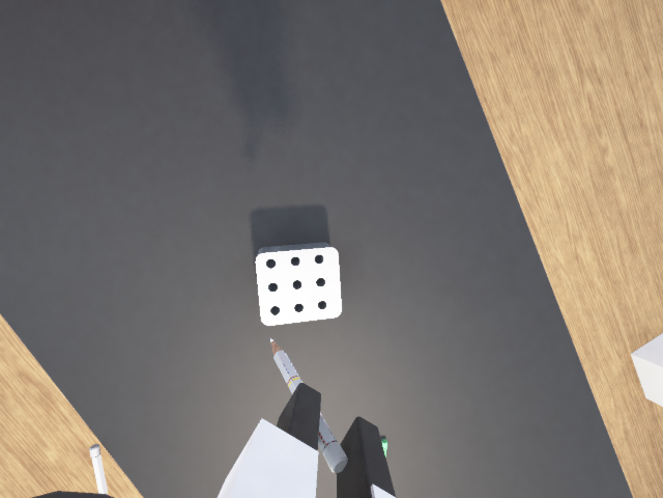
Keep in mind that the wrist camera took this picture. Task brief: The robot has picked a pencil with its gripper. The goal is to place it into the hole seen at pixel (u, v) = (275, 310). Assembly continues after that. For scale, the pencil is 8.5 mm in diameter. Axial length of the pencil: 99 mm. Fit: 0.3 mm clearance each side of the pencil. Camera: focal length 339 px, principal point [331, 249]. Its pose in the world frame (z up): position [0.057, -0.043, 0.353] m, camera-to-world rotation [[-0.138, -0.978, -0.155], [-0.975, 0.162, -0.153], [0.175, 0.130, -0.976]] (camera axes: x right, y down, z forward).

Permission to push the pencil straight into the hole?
Not yet. Tilt the pencil's rear end 17° left and 13° toward the camera, pivoting on its leading end. Shift the pencil 4 mm right and 9 mm away from the camera. Then slide it straight in.

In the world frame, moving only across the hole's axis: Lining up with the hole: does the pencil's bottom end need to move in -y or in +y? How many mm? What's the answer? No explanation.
3 mm -y

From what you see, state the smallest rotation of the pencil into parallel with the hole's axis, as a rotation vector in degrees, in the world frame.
[-15, 15, 0]

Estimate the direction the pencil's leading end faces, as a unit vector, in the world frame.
[0.26, 0.26, -0.93]
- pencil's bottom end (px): [270, 338]
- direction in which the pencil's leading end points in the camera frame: [-0.45, -0.33, 0.83]
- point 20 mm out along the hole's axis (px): [275, 317]
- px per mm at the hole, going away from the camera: 1.0

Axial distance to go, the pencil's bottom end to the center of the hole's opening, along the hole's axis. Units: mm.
Hard to tell from this far: roughly 75 to 108 mm. A closer look would settle it.
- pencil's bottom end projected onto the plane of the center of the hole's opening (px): [270, 301]
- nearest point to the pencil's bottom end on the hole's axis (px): [276, 351]
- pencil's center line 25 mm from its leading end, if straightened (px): [270, 355]
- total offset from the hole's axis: 10 mm
